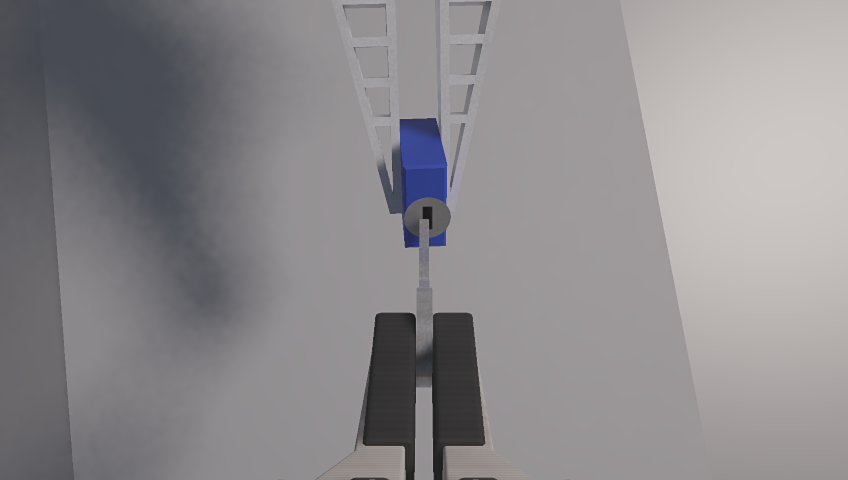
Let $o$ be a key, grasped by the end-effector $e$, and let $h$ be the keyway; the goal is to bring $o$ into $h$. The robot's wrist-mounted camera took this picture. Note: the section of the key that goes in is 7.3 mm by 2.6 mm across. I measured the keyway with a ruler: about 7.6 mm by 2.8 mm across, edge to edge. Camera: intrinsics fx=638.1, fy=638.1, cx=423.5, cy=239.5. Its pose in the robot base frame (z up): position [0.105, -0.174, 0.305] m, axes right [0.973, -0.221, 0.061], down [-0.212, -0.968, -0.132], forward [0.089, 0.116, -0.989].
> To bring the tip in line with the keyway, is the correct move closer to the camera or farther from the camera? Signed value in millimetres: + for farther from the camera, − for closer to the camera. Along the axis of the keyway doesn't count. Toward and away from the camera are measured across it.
-0.8
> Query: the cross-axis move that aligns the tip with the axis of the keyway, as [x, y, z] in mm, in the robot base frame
[1.1, 0.5, 0.6]
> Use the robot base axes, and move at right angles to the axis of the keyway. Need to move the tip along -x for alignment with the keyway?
No
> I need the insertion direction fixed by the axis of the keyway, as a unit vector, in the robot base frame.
[0.11, 0.64, -0.76]
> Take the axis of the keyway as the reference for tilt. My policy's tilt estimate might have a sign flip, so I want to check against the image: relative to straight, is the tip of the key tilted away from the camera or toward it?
The tip is tilted toward the camera.
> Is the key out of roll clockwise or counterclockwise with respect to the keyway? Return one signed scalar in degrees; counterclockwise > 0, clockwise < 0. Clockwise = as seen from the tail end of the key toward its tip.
-1
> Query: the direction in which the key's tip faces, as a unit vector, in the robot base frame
[0.21, 0.73, -0.66]
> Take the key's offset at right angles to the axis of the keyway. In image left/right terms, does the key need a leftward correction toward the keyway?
No
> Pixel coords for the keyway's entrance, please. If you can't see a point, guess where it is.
[427, 218]
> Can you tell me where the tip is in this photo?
[424, 221]
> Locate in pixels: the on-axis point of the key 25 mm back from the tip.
[424, 284]
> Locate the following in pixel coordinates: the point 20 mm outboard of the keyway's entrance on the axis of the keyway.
[433, 257]
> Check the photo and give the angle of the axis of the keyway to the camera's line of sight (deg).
31
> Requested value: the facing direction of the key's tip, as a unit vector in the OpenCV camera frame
[0.00, -0.66, 0.75]
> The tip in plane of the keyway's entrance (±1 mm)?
Yes
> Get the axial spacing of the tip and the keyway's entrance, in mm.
0.4
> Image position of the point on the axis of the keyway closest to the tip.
[427, 218]
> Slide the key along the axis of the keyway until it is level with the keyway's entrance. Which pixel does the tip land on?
[423, 221]
